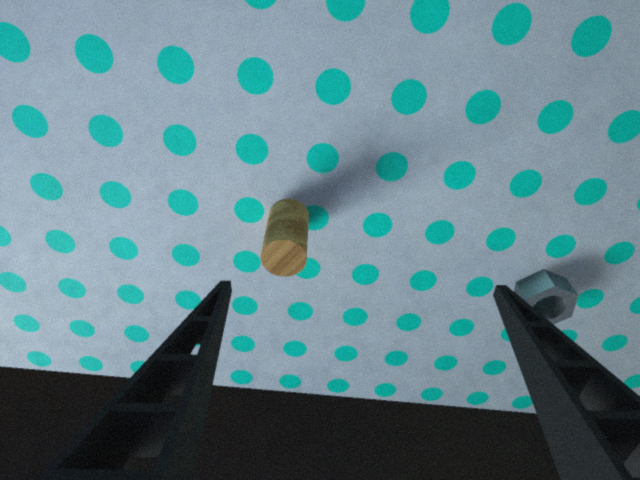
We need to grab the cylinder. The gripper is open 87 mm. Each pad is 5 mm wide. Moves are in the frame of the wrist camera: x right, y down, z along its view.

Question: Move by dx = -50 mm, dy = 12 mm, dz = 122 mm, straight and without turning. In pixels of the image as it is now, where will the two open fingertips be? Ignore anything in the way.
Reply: (190, 284) and (332, 286)

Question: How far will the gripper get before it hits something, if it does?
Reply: All the way

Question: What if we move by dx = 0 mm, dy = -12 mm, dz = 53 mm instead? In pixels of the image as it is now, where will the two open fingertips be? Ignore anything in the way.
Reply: (255, 246) and (447, 249)

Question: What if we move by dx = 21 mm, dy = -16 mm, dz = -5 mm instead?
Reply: (293, 235) and (566, 240)
